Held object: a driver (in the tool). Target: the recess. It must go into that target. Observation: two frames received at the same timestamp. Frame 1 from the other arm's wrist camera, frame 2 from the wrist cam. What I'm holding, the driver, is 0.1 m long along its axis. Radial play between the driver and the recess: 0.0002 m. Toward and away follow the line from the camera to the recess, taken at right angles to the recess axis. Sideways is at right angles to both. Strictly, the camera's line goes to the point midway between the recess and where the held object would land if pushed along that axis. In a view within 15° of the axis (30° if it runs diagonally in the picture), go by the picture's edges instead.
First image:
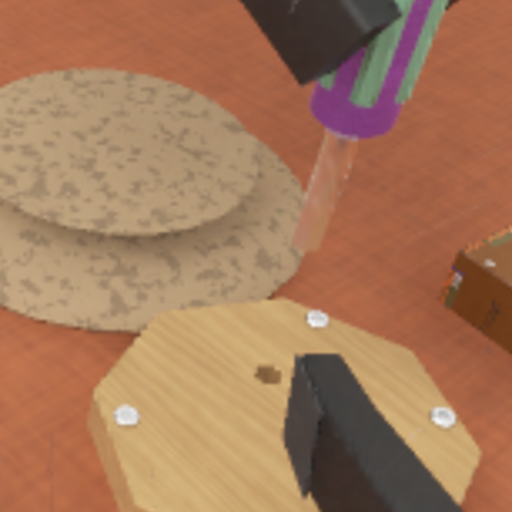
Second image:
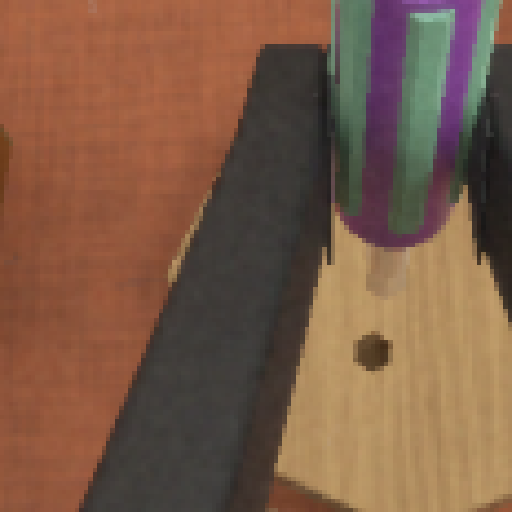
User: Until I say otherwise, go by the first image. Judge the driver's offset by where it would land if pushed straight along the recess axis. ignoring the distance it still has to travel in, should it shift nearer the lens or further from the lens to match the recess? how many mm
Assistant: further from the lens, 3 mm
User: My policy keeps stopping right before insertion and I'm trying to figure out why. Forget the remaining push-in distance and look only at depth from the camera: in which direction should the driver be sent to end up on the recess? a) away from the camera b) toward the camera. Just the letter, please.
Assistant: a
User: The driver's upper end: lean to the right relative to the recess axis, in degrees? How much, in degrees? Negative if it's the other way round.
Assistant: 2
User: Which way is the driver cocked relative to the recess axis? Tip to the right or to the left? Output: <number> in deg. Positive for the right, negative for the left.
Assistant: -2
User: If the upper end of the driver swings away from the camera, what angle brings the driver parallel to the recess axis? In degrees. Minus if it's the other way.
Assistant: 5
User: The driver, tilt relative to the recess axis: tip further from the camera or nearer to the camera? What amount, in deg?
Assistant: Further, 5°
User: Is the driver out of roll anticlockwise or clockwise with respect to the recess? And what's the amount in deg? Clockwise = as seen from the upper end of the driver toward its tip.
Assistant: Unclear from this view: probably between 19° clockwise and 9° anticlockwise. A closer look or another angle would help.
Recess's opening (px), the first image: (268, 374)
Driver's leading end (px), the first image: (305, 243)
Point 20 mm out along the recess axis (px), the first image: (288, 309)
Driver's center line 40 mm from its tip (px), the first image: (364, 78)
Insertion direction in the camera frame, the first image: [-0.06, 0.70, 0.71]
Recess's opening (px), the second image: (372, 352)
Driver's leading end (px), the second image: (385, 280)
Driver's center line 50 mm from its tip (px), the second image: (400, 136)
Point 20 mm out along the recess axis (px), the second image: (369, 322)
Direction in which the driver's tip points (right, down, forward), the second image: [0.00, 0.44, 0.90]
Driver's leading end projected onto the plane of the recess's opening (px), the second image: (388, 345)
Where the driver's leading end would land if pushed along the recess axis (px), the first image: (263, 381)
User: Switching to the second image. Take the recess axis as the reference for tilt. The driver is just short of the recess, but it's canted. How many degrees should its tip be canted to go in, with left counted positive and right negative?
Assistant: -3°
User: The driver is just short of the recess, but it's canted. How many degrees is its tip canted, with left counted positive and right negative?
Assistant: +3°
